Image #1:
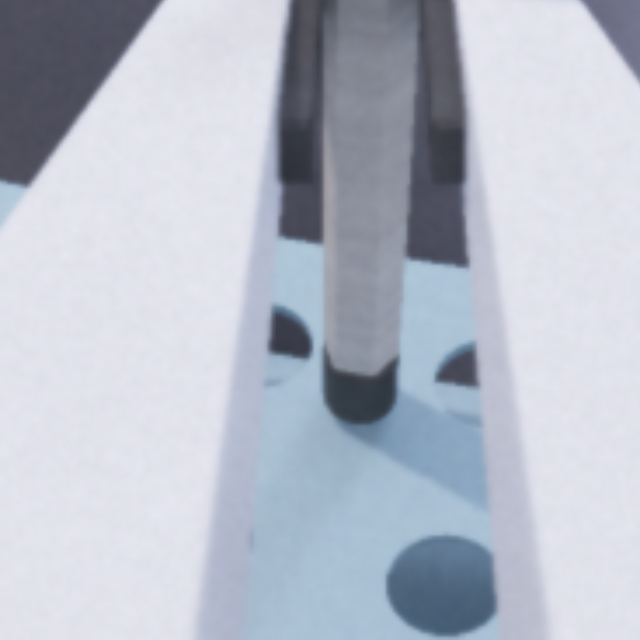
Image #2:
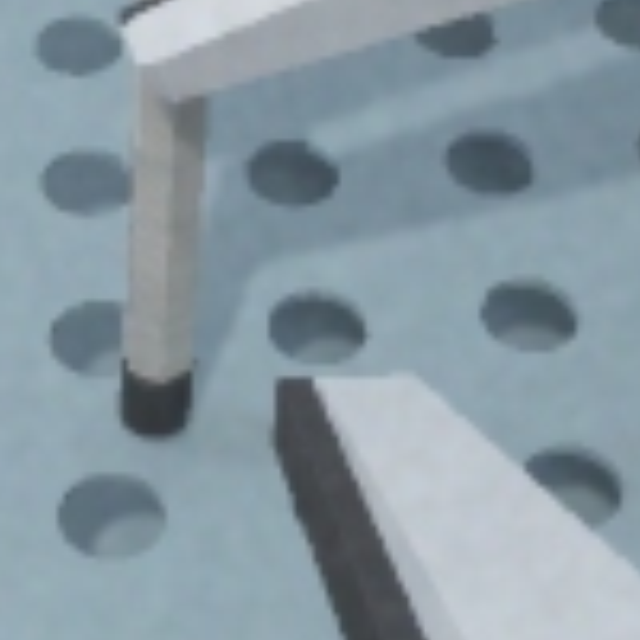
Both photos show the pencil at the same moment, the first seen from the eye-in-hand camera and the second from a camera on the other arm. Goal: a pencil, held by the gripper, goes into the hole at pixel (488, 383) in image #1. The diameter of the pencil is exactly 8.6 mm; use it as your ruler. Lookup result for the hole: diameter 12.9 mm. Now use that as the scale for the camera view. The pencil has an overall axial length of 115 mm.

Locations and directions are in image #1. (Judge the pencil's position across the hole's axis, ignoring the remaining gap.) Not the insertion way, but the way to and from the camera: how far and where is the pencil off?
4 mm too close to the camera

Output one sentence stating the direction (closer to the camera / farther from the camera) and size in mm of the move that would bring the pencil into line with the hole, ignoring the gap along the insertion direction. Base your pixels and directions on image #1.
Move it 4 mm farther from the camera.

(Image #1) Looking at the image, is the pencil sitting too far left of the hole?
Yes
